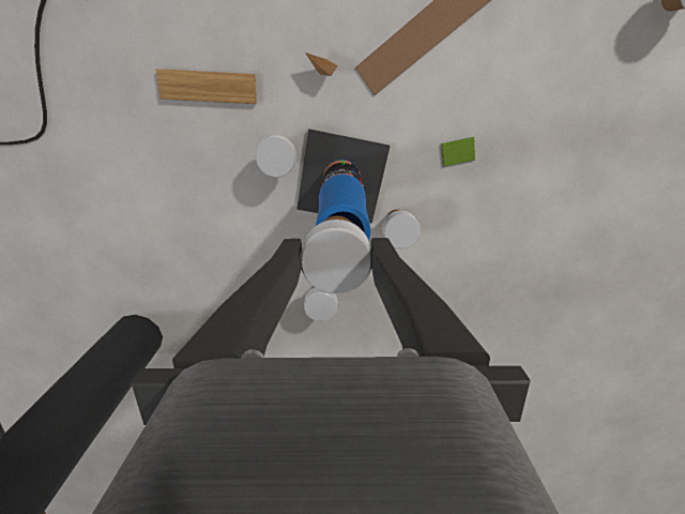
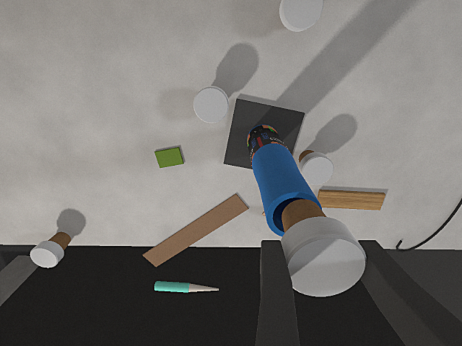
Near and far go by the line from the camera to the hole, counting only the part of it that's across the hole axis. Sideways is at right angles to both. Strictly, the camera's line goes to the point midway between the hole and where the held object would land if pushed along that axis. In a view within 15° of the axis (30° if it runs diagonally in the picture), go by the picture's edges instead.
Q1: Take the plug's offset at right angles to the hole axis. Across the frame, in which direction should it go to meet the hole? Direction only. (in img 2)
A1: left
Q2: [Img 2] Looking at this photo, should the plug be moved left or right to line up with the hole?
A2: It should be moved left.
